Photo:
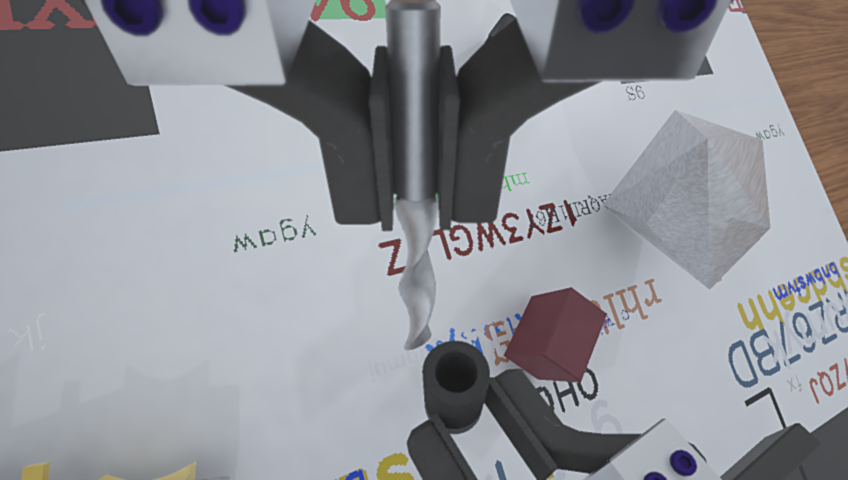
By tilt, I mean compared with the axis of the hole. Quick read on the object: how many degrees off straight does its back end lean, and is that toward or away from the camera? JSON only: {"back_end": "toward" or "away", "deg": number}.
{"back_end": "away", "deg": 18}

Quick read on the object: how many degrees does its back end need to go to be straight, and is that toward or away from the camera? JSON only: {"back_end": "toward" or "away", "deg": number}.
{"back_end": "toward", "deg": 18}

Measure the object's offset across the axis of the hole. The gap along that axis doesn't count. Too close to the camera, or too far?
Too far.

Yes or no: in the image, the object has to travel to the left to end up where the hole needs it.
No

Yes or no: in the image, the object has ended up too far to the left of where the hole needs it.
Yes
